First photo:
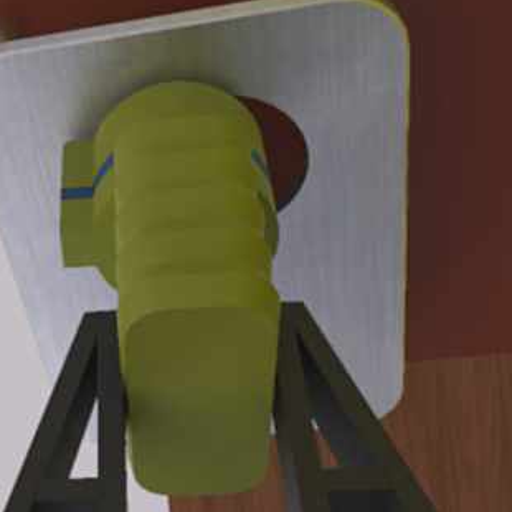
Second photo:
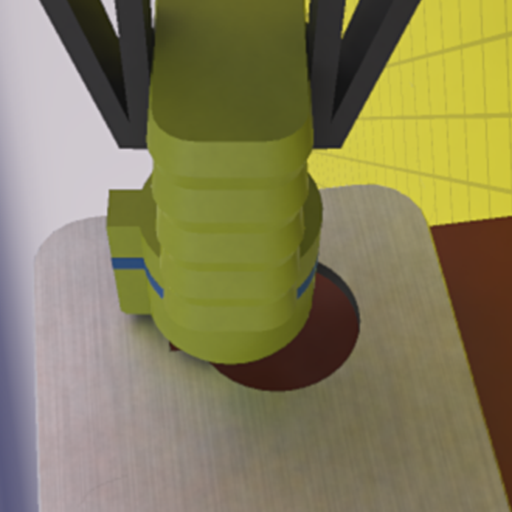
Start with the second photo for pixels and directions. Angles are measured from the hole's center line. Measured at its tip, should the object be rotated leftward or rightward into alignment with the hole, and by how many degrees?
Rightward, 2°
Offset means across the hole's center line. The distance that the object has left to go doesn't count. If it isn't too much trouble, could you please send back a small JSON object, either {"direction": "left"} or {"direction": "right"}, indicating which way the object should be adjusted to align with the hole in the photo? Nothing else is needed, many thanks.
{"direction": "right"}
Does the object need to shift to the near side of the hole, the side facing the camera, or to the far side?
near
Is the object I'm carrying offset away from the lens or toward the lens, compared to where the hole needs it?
It's offset away from the lens.
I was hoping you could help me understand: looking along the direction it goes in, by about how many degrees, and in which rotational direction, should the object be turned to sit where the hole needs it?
7° counterclockwise
